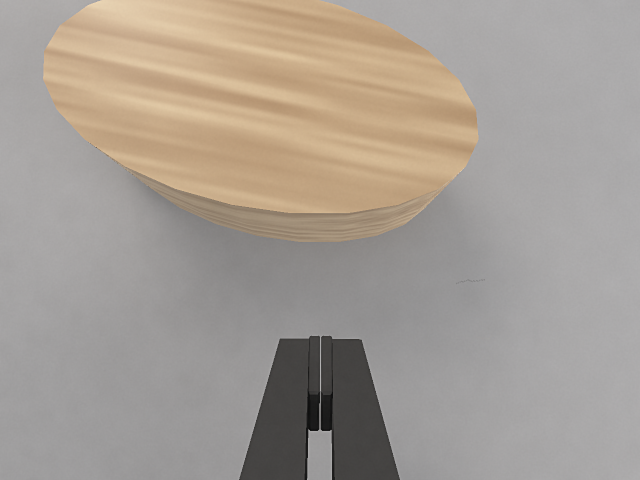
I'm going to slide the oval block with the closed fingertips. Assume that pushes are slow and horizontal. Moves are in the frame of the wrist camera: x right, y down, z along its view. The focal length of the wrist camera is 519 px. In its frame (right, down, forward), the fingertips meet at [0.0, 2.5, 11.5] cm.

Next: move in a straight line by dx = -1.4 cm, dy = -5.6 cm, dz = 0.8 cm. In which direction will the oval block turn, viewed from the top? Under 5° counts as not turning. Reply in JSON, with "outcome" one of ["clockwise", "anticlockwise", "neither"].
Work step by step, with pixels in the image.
The push goes from [320, 354] to [262, 111].
In the image, it goes mostly up.
The center of mass is at [268, 130]. Projected to the push's height, it's at [262, 109].
The push's line passes through the center of mass.
Pushing up, through the center of mass, slides it with almost no turn.
Answer: {"outcome": "neither"}

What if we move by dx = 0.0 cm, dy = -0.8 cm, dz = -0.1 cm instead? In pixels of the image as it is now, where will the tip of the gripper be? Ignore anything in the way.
[320, 320]

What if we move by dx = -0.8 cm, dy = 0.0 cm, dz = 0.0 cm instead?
[286, 354]
